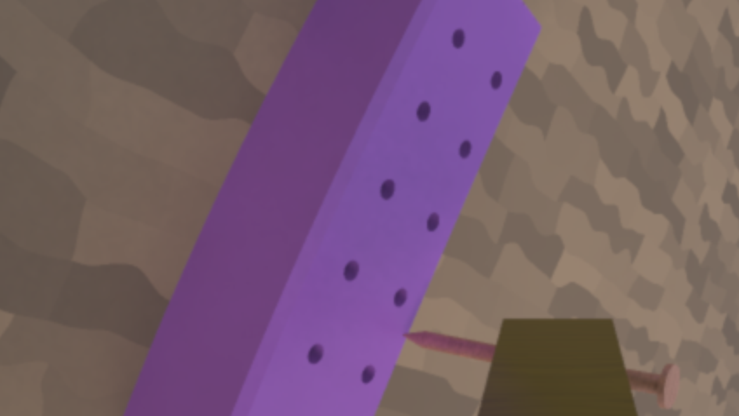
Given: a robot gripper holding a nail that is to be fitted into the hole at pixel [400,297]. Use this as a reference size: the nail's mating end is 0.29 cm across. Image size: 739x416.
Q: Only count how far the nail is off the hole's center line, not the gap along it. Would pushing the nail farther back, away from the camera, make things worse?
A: Yes
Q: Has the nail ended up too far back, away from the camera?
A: Yes
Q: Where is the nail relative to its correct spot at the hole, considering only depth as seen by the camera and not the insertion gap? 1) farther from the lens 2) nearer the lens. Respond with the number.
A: 1
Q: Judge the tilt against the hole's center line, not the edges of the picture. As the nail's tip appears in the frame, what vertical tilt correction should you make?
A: Tip tilted up
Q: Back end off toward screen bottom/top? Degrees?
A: Toward screen top, 8°
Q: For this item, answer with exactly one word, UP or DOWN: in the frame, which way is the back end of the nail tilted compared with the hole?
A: UP
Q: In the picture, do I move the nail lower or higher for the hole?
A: Move it higher in the picture.
